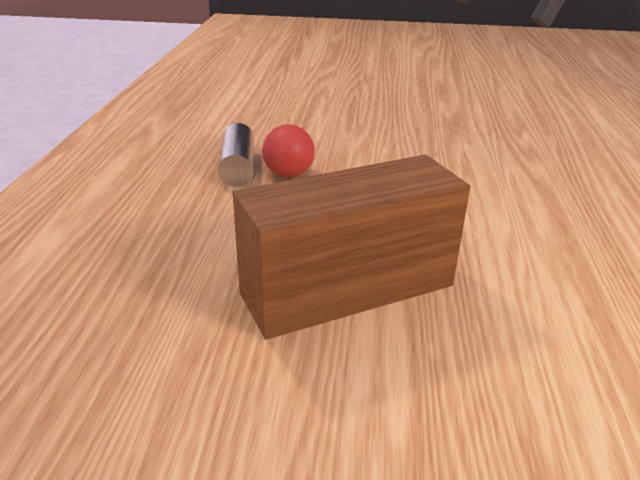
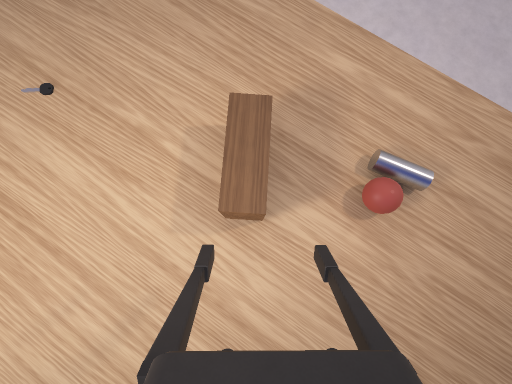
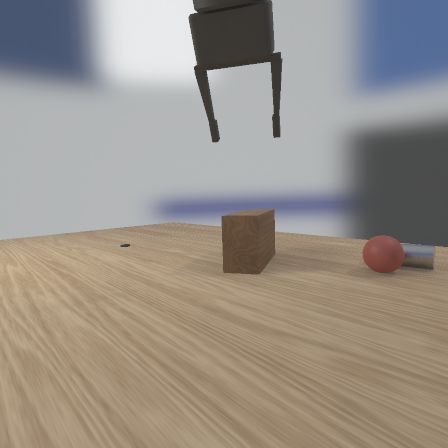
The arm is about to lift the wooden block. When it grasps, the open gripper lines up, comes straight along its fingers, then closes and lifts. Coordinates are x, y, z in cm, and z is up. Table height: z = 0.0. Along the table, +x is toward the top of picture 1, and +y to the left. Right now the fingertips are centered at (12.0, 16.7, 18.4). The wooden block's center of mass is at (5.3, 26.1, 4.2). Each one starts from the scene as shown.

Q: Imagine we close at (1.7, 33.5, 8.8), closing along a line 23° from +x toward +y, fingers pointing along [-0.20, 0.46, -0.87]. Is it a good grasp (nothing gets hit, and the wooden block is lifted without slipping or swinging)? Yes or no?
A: No

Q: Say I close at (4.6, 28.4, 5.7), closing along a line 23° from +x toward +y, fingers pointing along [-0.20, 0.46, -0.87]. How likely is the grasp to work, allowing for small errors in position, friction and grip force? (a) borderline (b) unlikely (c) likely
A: c

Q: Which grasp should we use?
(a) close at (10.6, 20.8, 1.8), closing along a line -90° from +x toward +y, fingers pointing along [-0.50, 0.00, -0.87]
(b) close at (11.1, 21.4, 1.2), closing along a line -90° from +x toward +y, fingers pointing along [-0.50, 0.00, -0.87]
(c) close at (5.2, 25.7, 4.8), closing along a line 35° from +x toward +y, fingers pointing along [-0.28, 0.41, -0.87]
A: (c)

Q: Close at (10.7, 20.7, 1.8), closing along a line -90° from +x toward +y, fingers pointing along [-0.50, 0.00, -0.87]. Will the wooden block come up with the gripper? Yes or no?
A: No

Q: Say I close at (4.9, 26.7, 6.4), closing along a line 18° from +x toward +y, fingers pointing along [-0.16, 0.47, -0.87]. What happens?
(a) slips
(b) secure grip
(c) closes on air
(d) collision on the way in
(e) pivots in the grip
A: b

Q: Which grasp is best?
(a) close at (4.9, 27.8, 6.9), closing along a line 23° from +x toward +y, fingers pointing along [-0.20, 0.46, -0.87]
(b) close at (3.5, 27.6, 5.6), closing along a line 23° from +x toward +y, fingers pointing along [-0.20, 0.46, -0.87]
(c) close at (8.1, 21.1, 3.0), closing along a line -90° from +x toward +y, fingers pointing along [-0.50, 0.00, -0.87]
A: (a)
